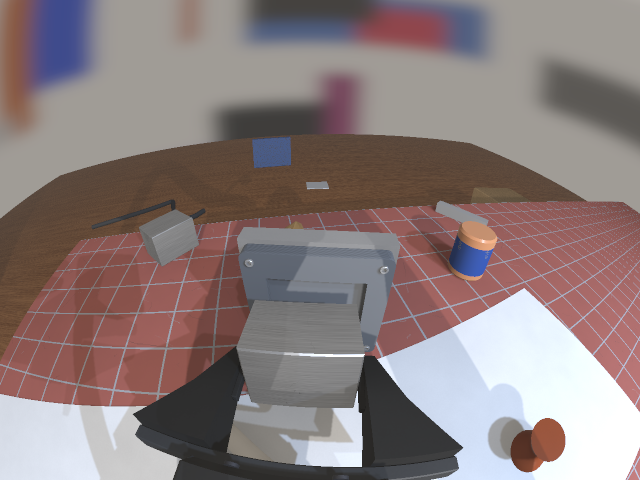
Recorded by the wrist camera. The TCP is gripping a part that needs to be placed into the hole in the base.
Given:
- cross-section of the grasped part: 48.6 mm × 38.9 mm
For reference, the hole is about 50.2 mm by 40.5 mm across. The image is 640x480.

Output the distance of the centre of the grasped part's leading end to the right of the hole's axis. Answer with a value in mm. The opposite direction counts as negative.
-3.9

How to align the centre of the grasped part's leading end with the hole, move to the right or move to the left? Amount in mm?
Right, 3.9 mm

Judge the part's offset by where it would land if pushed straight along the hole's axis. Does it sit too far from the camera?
Yes.

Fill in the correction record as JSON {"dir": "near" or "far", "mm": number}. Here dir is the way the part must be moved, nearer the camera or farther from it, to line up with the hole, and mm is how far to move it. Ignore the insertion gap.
{"dir": "near", "mm": 4.6}

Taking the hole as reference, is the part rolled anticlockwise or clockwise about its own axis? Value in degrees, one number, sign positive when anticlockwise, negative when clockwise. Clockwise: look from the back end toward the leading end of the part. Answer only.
0

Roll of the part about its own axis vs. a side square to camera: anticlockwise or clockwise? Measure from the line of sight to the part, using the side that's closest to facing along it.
Anticlockwise

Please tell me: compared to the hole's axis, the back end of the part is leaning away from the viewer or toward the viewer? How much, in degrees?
Toward, 10 deg

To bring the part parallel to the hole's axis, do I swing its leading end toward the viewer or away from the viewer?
Toward

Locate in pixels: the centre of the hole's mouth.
[315, 309]

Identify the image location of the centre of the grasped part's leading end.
[305, 332]

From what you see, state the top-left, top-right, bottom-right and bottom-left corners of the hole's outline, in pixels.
[265, 278], [367, 283], [358, 334], [273, 329]

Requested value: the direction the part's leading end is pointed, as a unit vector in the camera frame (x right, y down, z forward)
[0.02, -0.38, 0.93]

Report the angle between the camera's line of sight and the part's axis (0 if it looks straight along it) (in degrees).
43 deg

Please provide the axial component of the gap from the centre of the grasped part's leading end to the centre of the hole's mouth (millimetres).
12.4 mm

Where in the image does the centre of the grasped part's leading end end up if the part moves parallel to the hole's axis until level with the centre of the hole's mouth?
[307, 314]

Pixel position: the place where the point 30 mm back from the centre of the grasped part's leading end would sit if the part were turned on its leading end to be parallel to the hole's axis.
[299, 383]

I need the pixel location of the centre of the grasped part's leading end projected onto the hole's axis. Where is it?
[313, 327]
